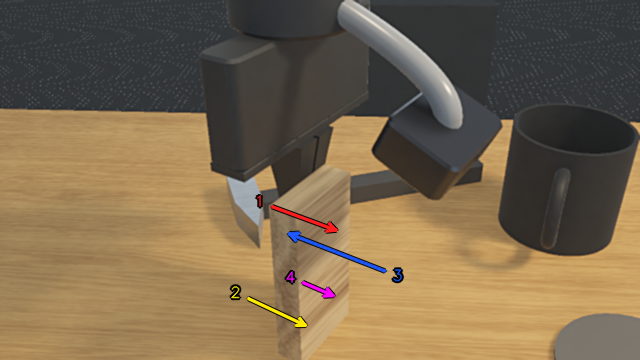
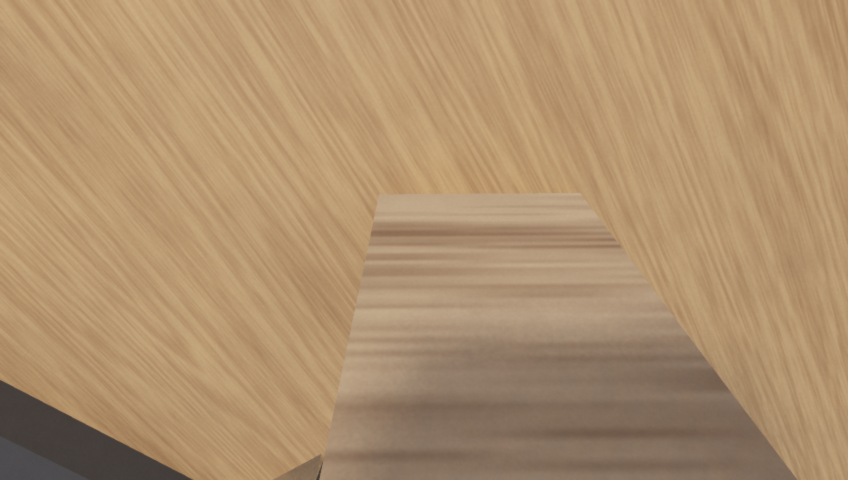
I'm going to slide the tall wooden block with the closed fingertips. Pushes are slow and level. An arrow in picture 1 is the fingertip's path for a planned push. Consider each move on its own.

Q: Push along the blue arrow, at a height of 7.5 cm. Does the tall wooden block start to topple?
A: Yes

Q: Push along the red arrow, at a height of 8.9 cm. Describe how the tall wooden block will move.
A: It starts to tip over.
